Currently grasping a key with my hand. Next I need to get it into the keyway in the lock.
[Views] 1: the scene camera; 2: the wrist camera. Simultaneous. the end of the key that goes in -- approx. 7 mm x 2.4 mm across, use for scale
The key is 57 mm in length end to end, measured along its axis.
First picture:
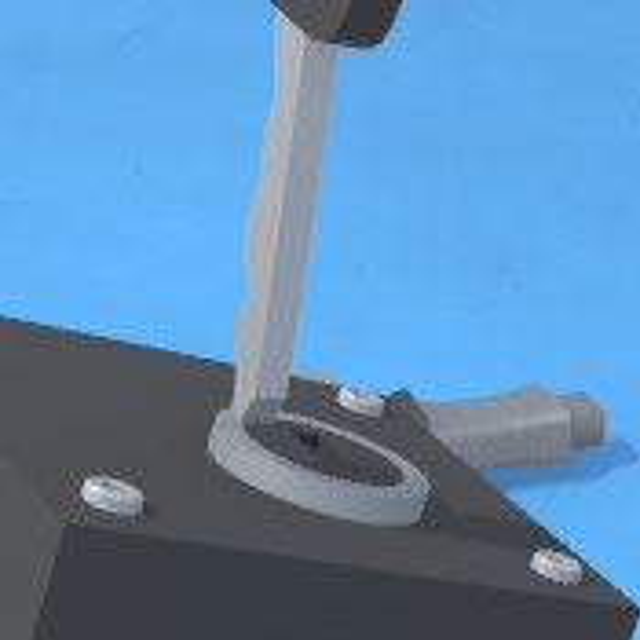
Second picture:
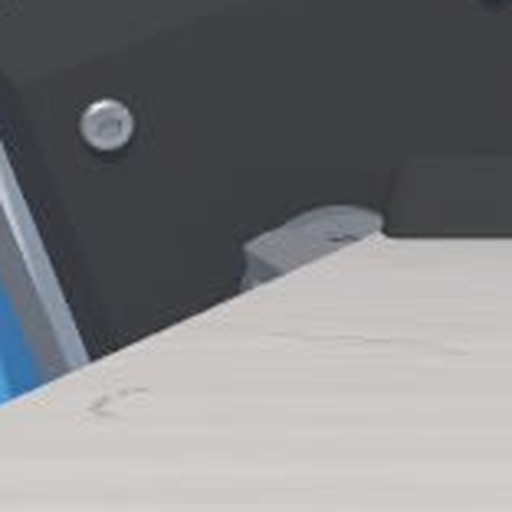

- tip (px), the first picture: (251, 416)
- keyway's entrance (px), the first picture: (324, 451)
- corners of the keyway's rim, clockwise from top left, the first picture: (289, 431), (320, 436), (360, 472), (329, 467)
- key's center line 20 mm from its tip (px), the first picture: (286, 165)
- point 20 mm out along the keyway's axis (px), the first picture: (399, 220)
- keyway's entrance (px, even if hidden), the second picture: (341, 307)
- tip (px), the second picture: (278, 243)
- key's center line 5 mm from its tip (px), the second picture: (294, 252)
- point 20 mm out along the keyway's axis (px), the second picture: (434, 391)
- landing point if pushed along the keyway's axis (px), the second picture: (266, 233)
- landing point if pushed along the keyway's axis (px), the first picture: (240, 452)
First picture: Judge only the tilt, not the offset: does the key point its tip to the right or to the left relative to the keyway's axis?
right
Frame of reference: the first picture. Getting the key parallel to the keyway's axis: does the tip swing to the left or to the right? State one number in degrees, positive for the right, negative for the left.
-8
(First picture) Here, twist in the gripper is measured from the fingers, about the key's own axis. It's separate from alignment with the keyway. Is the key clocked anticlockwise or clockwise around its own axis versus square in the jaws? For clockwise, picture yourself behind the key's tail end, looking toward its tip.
anticlockwise
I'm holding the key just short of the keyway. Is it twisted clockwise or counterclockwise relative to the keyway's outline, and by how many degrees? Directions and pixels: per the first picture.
Clockwise, 7 degrees.
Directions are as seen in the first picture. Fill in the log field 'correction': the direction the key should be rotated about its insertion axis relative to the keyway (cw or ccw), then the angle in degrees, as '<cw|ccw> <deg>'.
ccw 7
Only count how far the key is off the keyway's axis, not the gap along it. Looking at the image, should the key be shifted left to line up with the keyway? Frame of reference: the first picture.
No
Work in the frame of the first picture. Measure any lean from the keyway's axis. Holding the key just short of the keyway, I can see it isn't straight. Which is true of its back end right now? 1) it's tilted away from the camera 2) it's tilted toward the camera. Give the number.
2
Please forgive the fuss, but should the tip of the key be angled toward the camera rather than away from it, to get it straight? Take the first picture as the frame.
Yes
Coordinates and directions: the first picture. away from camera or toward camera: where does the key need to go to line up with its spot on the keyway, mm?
away from camera, 8 mm
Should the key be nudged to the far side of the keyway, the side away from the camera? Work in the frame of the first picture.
Yes
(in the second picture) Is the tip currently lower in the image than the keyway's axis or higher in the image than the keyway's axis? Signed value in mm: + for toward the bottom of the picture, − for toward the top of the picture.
-8
